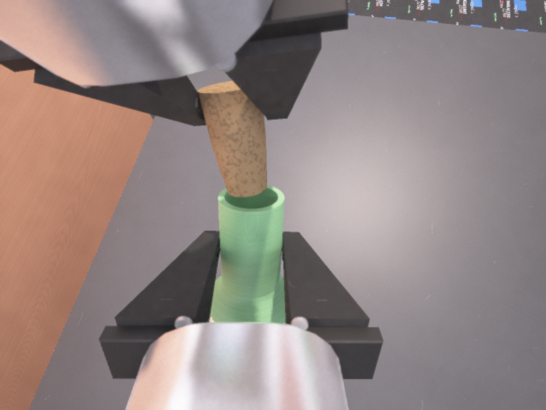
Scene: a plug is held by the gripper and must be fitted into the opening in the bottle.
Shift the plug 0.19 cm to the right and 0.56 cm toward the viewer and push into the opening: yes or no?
No. Swing the plug's rear end 9.1° to the right, pivoting on its tip. Then make that move, and guide it straight in.
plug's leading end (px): [247, 187]
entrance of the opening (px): [251, 196]
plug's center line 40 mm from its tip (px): [231, 96]
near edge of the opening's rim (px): [251, 208]
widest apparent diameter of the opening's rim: 54 px
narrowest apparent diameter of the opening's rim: 23 px
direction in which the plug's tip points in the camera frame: [0.12, 0.87, 0.48]
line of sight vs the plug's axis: 64.9°
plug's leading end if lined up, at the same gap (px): [251, 193]
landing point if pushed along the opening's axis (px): [247, 190]
